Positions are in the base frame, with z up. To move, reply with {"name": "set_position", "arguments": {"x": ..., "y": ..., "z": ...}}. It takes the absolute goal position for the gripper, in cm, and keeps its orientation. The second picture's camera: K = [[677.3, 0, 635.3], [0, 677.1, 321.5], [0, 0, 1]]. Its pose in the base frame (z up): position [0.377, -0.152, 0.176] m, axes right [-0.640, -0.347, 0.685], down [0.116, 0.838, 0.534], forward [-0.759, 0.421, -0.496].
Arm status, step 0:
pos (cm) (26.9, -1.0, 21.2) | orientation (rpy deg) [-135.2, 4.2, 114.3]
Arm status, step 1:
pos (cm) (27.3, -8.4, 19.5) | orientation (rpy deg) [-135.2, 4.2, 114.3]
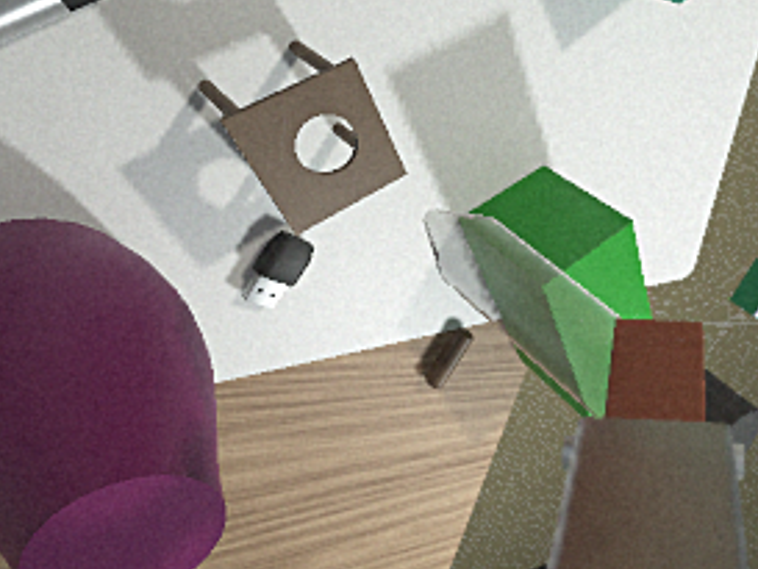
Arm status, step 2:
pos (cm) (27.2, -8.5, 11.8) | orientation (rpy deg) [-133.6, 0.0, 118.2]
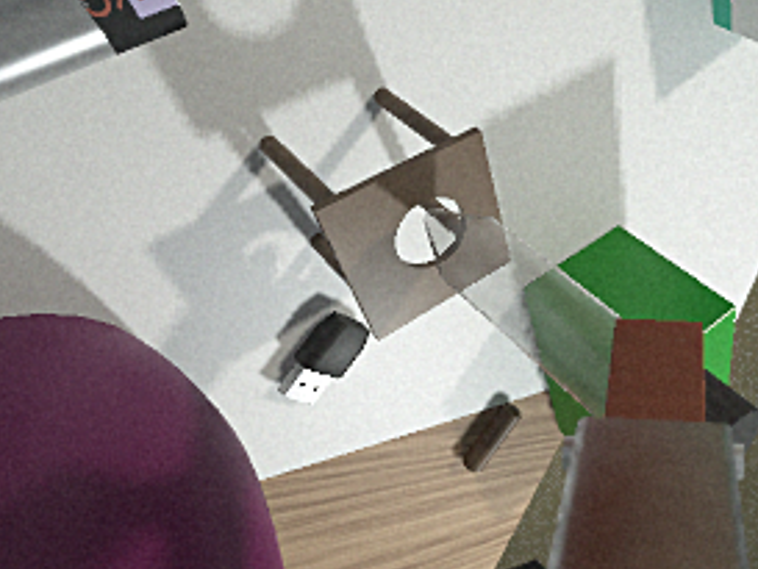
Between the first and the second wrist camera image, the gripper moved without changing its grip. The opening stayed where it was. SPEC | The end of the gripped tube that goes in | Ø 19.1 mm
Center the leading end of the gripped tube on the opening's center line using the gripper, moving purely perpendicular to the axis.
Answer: {"name": "set_position", "arguments": {"x": 27.0, "y": -8.0, "z": 11.8}}
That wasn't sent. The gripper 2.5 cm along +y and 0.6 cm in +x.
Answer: {"name": "set_position", "arguments": {"x": 27.8, "y": -6.0, "z": 11.8}}
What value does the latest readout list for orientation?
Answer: [-133.6, 0.0, 118.2]
